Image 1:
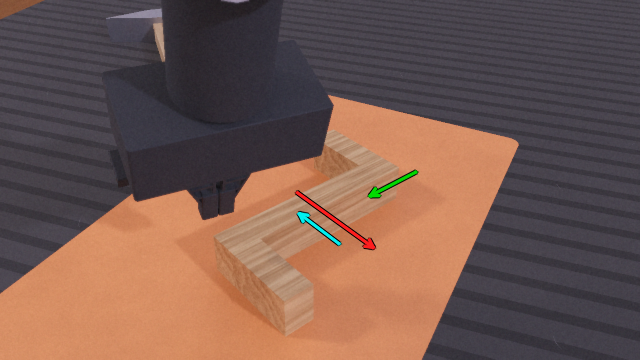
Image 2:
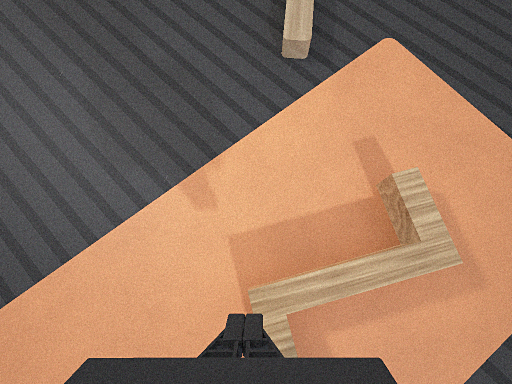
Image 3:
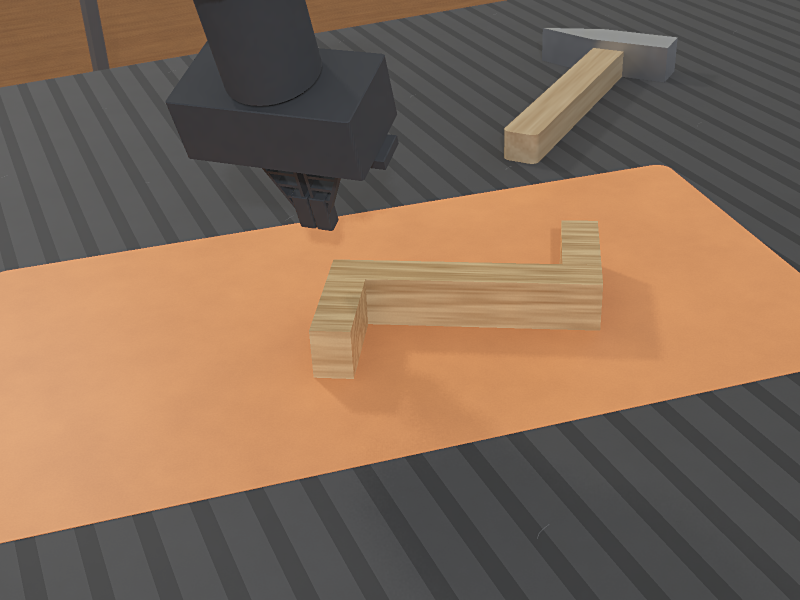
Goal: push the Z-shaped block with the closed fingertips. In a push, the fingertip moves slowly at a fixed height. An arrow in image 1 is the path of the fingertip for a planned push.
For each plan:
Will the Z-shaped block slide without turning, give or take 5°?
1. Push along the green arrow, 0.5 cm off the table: Yes
